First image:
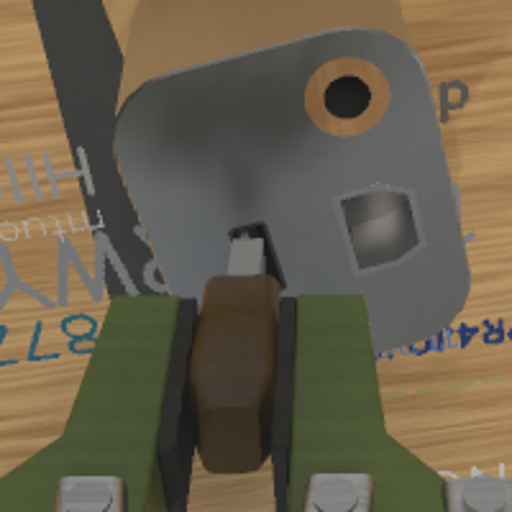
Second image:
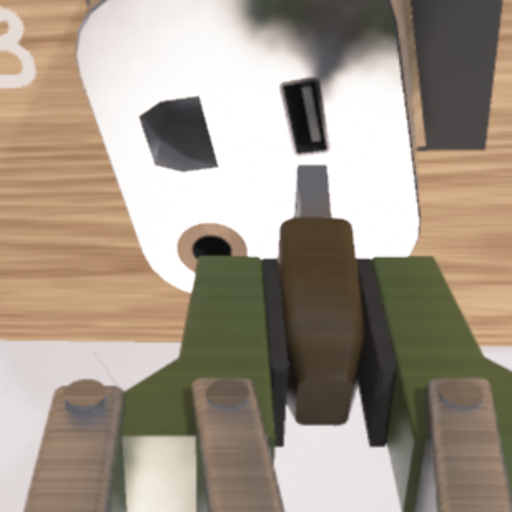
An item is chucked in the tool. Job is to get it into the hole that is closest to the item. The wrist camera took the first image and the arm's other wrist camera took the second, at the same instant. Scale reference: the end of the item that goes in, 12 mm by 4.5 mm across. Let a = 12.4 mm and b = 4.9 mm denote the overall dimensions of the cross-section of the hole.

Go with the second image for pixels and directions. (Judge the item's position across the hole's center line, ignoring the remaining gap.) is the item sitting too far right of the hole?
yes
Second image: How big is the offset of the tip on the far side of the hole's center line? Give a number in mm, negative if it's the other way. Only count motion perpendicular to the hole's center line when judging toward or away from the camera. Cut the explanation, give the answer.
5.4
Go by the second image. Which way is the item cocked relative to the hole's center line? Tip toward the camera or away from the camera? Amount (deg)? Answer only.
toward, 5 deg
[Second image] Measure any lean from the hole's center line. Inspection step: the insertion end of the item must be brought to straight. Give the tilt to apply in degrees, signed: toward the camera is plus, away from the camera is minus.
-5°
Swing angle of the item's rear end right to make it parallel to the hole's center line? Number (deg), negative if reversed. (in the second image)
-5
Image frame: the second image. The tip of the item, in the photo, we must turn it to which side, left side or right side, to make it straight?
right
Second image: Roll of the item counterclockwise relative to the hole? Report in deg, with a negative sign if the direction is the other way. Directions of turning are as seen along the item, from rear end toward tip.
-13
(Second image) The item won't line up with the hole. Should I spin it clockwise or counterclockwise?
Spin it 13° counterclockwise.
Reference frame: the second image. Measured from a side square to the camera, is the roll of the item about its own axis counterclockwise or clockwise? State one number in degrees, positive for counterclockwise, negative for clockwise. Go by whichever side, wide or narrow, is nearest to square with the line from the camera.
-7
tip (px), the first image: (249, 274)
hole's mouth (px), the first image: (258, 260)
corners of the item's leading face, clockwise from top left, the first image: (231, 238), (263, 237), (267, 309), (236, 310)
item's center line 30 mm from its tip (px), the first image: (235, 397)
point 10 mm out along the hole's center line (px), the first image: (260, 296)
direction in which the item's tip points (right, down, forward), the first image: [-0.05, -0.45, 0.89]
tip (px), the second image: (309, 194)
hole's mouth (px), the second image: (305, 118)
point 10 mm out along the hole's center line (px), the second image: (302, 156)
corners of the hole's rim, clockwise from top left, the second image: (282, 85), (314, 80), (327, 150), (296, 154)
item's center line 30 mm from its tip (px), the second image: (320, 351)
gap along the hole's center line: 11.9 mm
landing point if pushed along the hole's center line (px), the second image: (312, 148)
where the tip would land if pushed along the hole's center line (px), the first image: (247, 231)
